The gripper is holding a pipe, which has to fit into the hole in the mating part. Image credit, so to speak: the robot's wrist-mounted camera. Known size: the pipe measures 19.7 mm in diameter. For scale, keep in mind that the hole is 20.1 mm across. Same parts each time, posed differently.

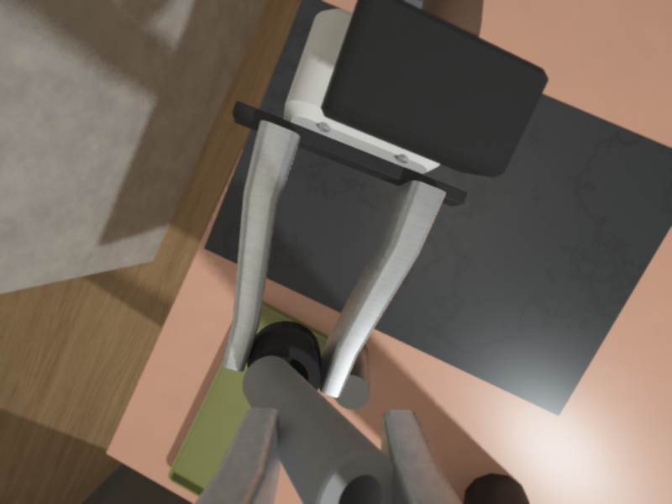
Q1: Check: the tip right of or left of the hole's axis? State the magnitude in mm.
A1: left, 5.9 mm
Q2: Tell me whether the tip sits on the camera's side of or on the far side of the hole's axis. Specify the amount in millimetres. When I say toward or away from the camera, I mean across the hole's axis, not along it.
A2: camera's side, 2.0 mm
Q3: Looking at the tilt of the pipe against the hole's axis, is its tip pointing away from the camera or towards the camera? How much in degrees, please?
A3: away, 12.0 degrees
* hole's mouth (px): [283, 380]
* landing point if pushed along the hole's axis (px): [269, 375]

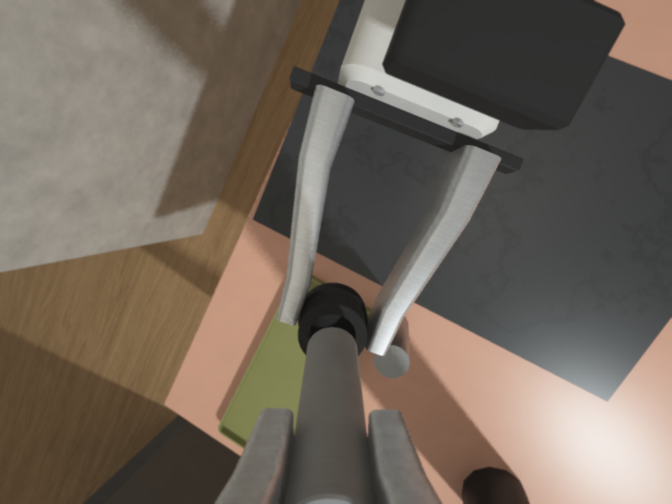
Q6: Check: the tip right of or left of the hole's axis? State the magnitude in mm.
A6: 0.0 mm
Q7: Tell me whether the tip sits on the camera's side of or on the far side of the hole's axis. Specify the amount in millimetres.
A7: 0.0 mm
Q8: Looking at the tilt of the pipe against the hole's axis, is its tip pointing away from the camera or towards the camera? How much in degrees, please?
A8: 0.0 degrees
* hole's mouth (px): [332, 336]
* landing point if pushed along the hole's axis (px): [332, 336]

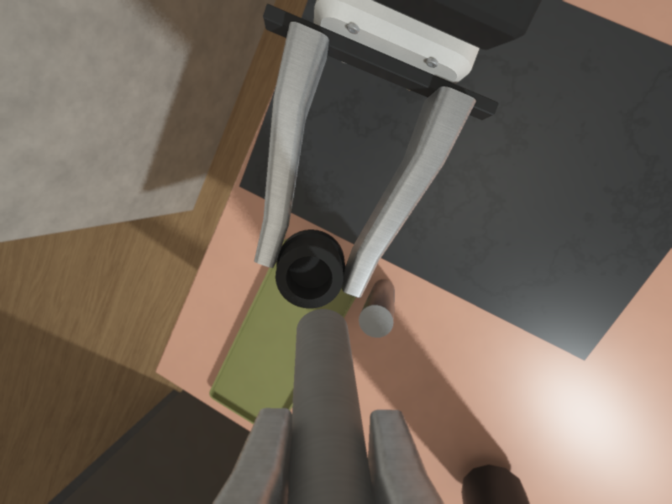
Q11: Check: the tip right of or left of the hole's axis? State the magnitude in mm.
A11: right, 6.9 mm
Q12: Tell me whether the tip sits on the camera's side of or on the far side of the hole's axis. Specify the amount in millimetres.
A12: far side, 12.0 mm
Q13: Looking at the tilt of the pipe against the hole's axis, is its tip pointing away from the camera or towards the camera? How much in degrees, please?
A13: towards, 7.6 degrees
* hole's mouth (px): [309, 278]
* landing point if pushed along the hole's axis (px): [323, 304]

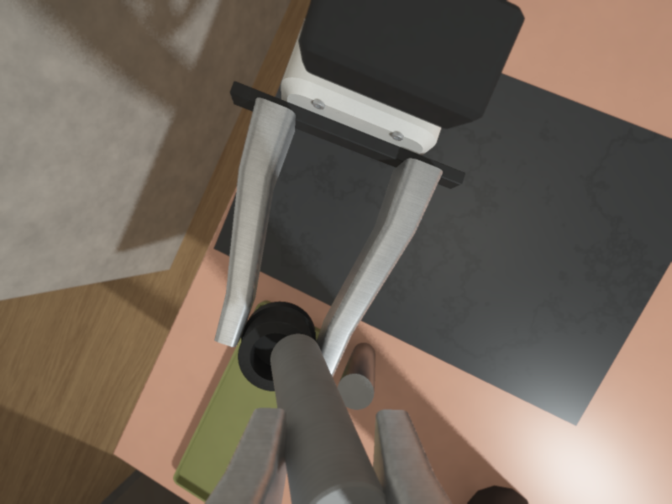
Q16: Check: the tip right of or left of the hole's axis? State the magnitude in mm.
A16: right, 7.9 mm
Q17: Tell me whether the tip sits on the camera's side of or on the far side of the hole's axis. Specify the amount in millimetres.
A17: camera's side, 1.8 mm
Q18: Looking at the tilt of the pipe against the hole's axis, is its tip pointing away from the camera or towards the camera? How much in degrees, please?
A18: towards, 0.9 degrees
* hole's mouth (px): [275, 357]
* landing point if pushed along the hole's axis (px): [296, 355]

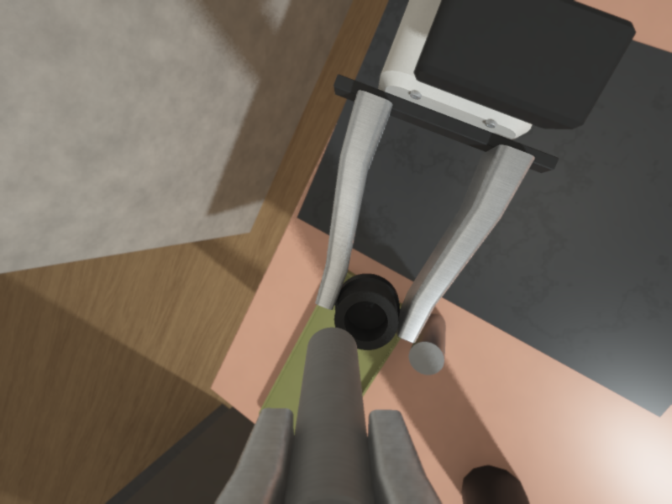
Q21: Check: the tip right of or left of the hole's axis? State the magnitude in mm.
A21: left, 12.0 mm
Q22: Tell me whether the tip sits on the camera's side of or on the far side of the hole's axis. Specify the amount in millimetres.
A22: far side, 2.4 mm
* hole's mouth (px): [365, 321]
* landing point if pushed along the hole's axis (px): [339, 321]
